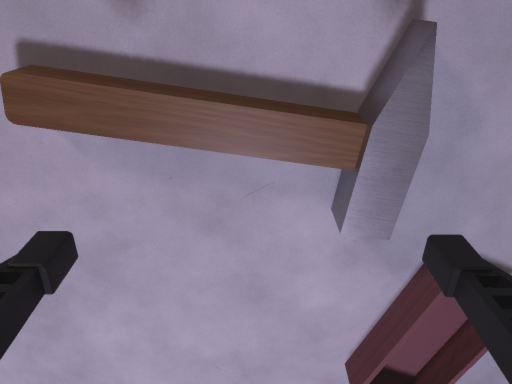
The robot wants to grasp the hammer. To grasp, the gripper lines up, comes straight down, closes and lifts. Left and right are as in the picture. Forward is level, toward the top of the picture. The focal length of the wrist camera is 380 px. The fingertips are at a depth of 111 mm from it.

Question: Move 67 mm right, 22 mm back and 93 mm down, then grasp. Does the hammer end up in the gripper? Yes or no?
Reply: Yes
